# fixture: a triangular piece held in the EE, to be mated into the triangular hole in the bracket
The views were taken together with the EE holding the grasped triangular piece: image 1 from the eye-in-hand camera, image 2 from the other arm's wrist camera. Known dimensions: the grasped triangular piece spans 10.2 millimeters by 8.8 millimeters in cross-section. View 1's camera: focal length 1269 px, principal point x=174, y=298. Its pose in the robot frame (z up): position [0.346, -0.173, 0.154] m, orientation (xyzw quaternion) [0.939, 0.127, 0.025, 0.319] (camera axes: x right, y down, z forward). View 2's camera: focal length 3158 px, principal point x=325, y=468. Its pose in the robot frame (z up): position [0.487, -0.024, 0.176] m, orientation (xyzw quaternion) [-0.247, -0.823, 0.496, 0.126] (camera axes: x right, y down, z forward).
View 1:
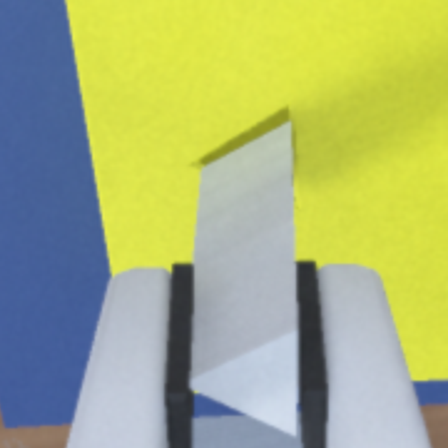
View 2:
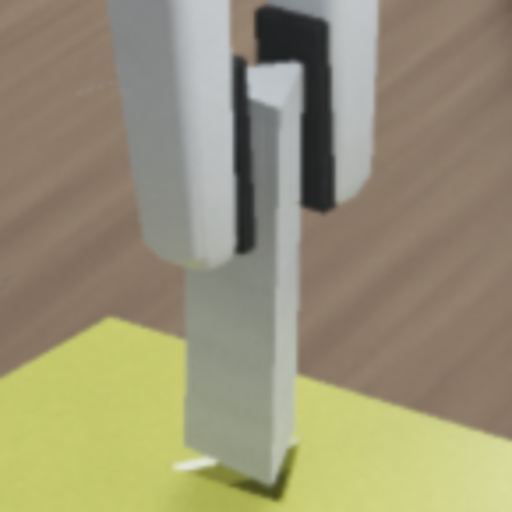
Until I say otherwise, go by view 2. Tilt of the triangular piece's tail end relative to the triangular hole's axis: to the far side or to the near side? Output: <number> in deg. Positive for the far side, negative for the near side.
-1.4
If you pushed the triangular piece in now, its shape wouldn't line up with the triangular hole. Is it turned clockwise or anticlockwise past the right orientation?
It's turned clockwise past it.
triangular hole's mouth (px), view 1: x=260, y=159
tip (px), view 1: x=260, y=168
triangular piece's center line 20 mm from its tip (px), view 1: x=259, y=277
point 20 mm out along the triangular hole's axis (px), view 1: x=264, y=279
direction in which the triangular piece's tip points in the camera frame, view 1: [0.06, -0.55, 0.83]
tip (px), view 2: x=250, y=454
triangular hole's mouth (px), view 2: x=252, y=468
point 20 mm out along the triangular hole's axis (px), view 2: x=240, y=259
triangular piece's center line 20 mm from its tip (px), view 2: x=253, y=246
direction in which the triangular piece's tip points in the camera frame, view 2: [-0.03, 0.87, 0.50]
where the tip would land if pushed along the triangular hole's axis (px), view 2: x=250, y=467
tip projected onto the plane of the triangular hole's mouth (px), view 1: x=260, y=160
